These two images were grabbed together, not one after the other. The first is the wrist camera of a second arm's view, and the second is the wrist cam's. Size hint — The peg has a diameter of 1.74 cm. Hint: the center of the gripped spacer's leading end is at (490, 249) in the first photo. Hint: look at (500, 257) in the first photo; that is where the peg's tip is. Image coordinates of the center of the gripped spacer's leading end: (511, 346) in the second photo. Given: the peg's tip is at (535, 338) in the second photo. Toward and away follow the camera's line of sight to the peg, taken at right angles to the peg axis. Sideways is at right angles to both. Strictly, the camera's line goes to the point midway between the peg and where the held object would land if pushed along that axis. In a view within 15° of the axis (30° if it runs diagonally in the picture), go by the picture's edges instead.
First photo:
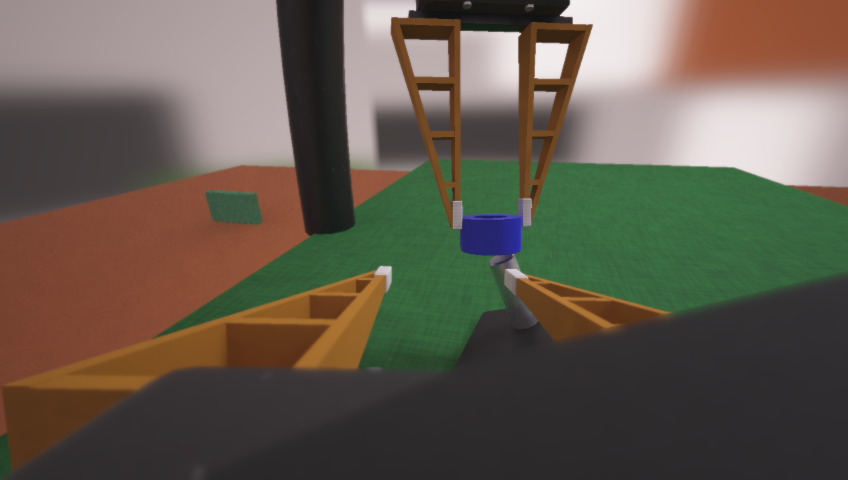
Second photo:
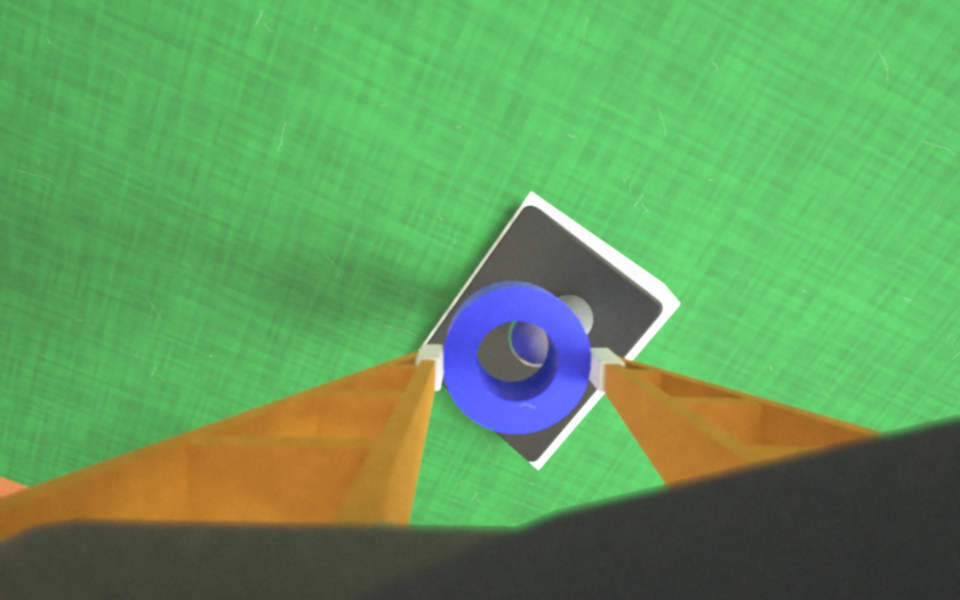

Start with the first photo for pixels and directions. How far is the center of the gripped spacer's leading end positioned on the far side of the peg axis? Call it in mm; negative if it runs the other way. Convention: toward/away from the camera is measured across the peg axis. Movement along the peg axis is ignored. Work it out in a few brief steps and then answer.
The first photo: leading end at (490, 249), peg at (500, 257)
The second photo: leading end at (511, 346), peg at (535, 338)
Let g be the gap along the axis, d the offset away from the first photo's camera, and s the offset to the right in the first photo
s ≈ -4.3 mm
In the first photo it looks 6.8 mm out along the axis: 0.95 g + 0.32 d = 6.8
In the second photo it looks 6.8 mm out along the axis: 0.31 g - 0.71 d - 0.63 s = 6.8
Solving: g = 7.9 mm, d = -2.3 mm
Answer: -2.3

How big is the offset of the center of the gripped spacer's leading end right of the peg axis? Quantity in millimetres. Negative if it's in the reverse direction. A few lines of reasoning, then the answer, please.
Leading end at (490, 249), peg at (500, 257)
Gap along the axis ≈ 8.0 mm
Pushed straight on, it lands at (494, 261)
Its miss has a component of 6.9 px left
Scale that way ≈ 1.6 px/mm
Offset = 6.9 / 1.6 = 4.3 mm
Answer: -4.3

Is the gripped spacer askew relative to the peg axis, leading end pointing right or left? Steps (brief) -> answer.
Leading end at (490, 249)
20 mm back along its center line: (490, 217)
If it were straight, that would be at (478, 220)
The difference has a component of 11.6 px right
At about 1.65 px/mm, that's 11.6 / 1.65 = 7.0 mm
Its back end leans asin(7.0 / 20) = 20° that way, so its leading end points left
Answer: left

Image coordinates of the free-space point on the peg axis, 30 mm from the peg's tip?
(484, 214)

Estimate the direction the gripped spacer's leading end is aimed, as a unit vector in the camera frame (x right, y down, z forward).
[0.03, 0.99, 0.16]

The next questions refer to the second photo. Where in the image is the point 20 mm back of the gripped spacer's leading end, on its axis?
(516, 361)

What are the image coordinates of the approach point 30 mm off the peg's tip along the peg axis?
(503, 358)

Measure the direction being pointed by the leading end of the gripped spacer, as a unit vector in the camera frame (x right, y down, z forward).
[-0.01, -0.11, 0.99]

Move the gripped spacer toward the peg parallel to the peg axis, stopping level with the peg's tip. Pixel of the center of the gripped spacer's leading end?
(519, 341)

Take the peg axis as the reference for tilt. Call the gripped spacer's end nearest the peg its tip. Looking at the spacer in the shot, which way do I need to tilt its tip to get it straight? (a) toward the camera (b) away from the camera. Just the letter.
a
